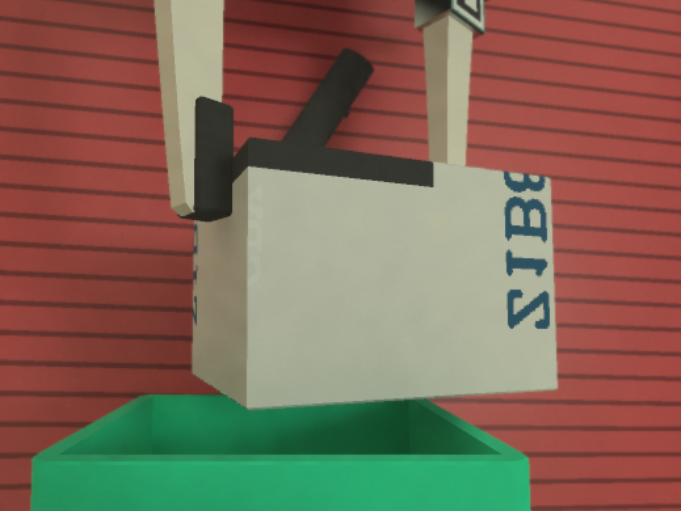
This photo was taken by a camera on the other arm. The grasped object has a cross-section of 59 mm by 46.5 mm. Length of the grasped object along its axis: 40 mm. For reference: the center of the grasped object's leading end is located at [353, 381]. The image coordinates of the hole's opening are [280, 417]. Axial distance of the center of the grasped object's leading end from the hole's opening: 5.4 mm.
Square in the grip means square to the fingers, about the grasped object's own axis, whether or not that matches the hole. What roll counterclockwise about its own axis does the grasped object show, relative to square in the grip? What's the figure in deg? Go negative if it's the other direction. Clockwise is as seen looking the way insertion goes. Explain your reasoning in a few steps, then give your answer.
Across its leading end, its midline runs from [212, 388] to [467, 375]
Square in the fingers, that would run from [234, 395] to [434, 371]
So it's rolled about 19° clockwise
Final answer: -19

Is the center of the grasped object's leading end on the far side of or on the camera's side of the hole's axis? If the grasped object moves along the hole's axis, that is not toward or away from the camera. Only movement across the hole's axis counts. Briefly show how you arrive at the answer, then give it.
Leading end at [353, 381], hole at [280, 417]
Gap along the axis ≈ 5.4 mm
Pushed straight in, it lands at [353, 407]
Its miss has a component of 11.1 px away from the camera
Scale that way ≈ 1.01 px/mm
Offset = 11.1 / 1.01 = 11.0 mm
Final answer: far side

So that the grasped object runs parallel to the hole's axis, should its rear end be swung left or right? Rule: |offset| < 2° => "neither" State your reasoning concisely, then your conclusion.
Leading end at [353, 381]
30 mm back along its center line: [351, 238]
If it were straight, that would be at [351, 238]
The difference has a component of 0.1 px right
At about 4.77 px/mm, that's 0.1 / 4.77 = 0.0 mm
Its rear end leans asin(0.0 / 30) = 0° that way
Final answer: neither

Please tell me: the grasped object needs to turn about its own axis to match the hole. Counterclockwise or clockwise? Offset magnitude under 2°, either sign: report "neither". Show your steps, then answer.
Across its leading end, its midline runs from [212, 388] to [467, 375]
Matched to the hole, that would run from [211, 381] to [495, 381]
So it's rolled about 20° counterclockwise
Final answer: clockwise

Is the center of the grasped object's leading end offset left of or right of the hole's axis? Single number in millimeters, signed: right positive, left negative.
14.2

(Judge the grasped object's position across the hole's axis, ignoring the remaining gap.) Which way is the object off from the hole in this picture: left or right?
right

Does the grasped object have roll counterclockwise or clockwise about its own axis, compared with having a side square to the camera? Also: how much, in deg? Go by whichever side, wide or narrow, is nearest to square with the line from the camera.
28° counterclockwise

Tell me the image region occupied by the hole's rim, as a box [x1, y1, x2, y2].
[58, 396, 502, 454]

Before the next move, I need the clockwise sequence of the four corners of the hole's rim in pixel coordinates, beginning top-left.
[58, 454], [152, 396], [408, 396], [502, 454]

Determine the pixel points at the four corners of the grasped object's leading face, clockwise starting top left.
[192, 374], [407, 366], [557, 390], [246, 410]
